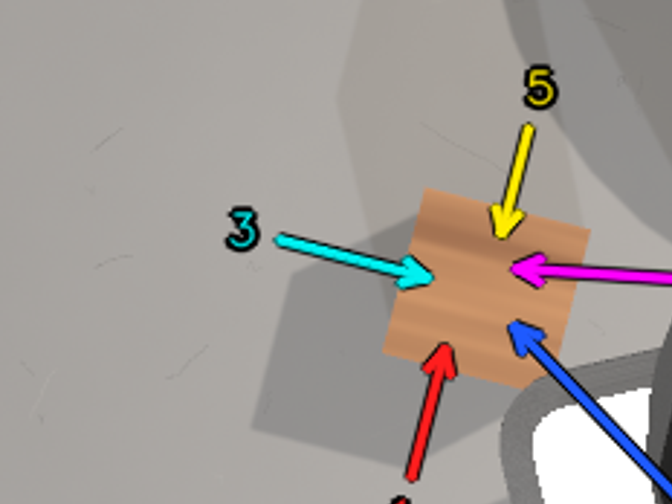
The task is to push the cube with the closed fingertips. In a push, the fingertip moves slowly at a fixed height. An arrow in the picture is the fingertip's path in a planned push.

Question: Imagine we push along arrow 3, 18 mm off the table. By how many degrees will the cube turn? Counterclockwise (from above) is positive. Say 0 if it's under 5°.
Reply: 0
